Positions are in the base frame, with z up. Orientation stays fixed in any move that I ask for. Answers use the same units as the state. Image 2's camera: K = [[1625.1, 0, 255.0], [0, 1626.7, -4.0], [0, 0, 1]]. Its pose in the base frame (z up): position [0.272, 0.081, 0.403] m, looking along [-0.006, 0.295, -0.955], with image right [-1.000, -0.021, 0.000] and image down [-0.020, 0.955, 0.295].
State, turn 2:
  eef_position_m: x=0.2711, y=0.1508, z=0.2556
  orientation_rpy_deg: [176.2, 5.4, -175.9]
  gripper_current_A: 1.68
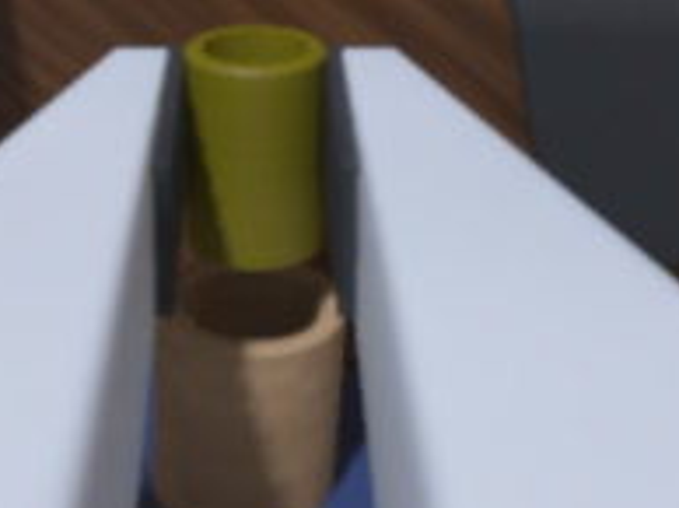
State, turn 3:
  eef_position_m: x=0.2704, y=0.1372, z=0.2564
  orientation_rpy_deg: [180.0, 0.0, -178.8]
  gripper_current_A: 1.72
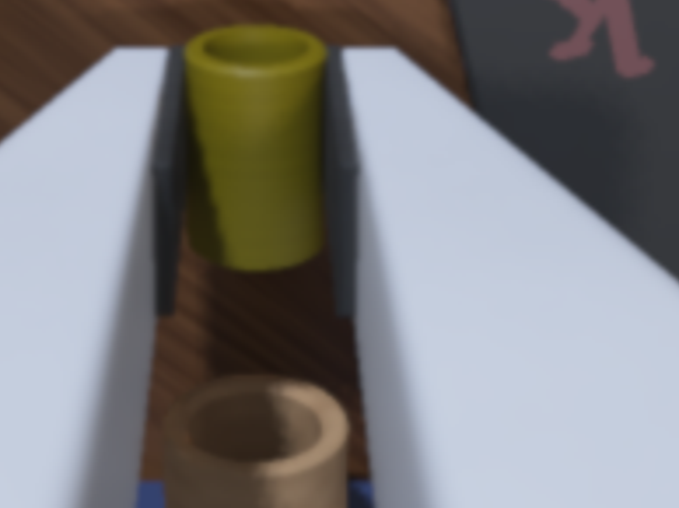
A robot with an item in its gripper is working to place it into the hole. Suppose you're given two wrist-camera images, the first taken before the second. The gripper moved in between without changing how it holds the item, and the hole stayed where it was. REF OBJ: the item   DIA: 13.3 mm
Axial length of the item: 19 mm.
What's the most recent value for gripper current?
1.72 A

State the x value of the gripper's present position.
0.2704 m

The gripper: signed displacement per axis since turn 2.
x=-0.0007, y=-0.0136, z=0.0008

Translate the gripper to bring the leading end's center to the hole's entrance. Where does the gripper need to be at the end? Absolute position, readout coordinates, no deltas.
x=0.2700, y=0.1572, z=0.2564
